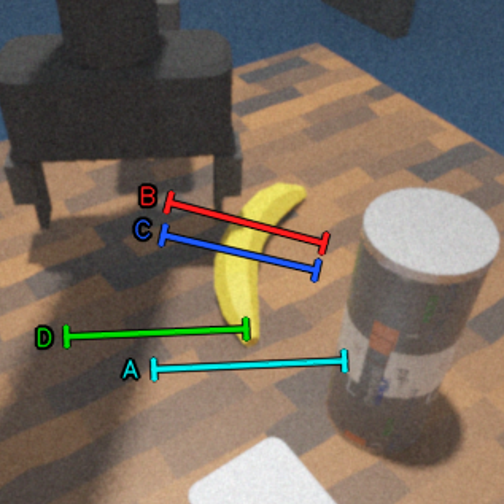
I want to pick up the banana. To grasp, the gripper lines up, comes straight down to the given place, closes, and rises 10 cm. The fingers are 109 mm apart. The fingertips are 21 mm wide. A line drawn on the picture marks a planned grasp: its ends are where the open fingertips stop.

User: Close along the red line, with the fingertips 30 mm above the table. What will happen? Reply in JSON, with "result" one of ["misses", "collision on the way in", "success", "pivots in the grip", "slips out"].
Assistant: {"result": "misses"}
